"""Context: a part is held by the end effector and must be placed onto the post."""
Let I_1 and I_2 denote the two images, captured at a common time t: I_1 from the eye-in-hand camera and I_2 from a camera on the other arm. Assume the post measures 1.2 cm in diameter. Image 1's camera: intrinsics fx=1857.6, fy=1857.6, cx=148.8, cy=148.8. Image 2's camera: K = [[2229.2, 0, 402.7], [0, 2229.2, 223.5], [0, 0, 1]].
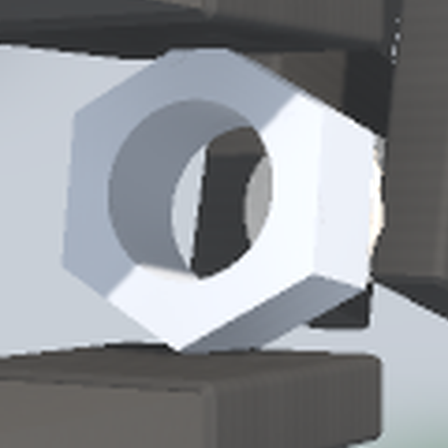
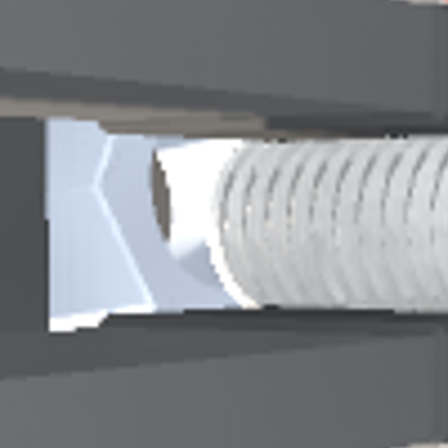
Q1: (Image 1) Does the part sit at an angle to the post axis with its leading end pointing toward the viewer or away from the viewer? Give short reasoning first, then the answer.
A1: Leading end at [249, 210]
10 mm back along its center line: [189, 190]
If it were straight, that would be at [177, 210]
The difference has a component of 11.3 px toward the viewer
At about 12.3 px/mm, that's 11.3 / 12.3 = 0.9 mm
Its back end leans asin(0.9 / 10) = 5° that way, so its leading end points away from the viewer
Final answer: away
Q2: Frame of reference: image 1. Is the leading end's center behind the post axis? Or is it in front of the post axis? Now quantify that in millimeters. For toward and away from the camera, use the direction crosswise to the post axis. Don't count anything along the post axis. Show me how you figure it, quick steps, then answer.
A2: Image 1: leading end at [249, 210], post at [308, 210]
Image 2: leading end at [220, 188], post at [276, 223]
Let g be the gap along the axis, d the offset away from image 1's camera, and s the offset downward in image 1
s ≈ -0.1 mm
In image 1 it looks 4.3 mm out along the axis: 0.47 g + 0.88 d = 4.3
In image 2 it looks 3.5 mm out along the axis: 0.66 g - 0.01 d - 0.75 s = 3.5
Solving: g = 5.2 mm, d = 2.1 mm
Final answer: behind, 2.1 mm
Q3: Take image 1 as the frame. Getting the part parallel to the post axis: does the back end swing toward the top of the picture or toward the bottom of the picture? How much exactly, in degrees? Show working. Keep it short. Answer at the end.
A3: Leading end at [249, 210]
10 mm back along its center line: [189, 190]
If it were straight, that would be at [177, 210]
The difference has a component of 20.5 px toward the top of the picture
At about 14.47 px/mm, that's 20.5 / 14.47 = 1.4 mm
Its back end leans asin(1.4 / 10) = 8° that way, so its leading end points toward the bottom of the picture
Final answer: down, 8°
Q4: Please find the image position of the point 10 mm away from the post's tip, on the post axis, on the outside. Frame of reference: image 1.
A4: [242, 211]
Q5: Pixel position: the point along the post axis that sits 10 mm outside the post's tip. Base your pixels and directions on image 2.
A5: [173, 223]
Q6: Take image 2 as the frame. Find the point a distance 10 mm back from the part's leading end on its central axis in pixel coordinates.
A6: [107, 204]
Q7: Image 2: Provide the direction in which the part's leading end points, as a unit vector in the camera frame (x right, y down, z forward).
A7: [0.79, -0.09, -0.60]
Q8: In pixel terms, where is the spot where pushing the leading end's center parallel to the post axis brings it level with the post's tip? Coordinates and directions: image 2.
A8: [275, 187]
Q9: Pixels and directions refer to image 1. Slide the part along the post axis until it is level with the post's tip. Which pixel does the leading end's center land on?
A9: [283, 210]
